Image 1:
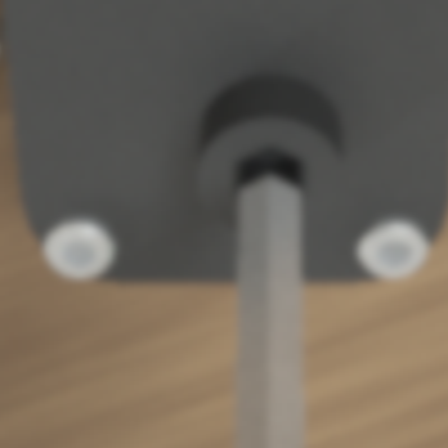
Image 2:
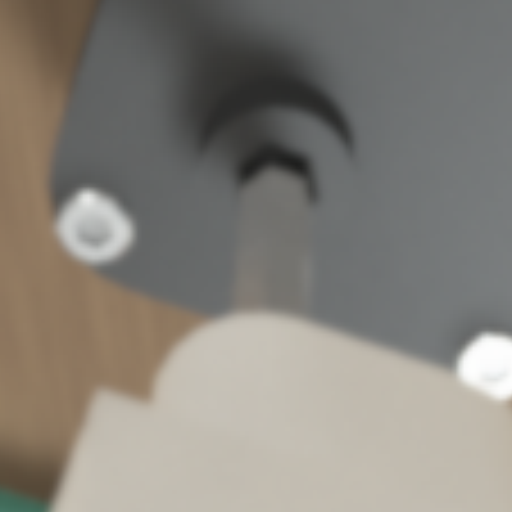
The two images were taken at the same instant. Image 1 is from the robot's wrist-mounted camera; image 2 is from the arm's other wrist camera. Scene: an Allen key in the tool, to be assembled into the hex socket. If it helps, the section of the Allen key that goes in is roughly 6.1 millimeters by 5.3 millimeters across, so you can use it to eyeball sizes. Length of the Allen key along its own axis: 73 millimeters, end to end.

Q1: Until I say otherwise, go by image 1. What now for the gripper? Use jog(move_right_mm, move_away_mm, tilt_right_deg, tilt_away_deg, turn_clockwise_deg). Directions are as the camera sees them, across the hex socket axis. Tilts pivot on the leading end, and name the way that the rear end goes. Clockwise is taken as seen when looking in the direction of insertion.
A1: jog(0.1, 0.0, 0, 0, 0)
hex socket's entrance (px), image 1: (270, 179)
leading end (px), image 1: (269, 202)
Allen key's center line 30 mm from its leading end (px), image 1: (269, 432)
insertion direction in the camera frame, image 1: [0.00, -0.58, 0.81]
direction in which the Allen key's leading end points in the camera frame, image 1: [0.00, -0.58, 0.81]
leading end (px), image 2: (276, 199)
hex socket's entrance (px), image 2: (276, 184)
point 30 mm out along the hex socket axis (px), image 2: (270, 349)
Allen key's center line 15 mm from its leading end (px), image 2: (273, 278)
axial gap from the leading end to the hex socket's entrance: 3 mm
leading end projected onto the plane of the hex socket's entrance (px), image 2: (276, 183)
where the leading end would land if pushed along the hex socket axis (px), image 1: (269, 179)
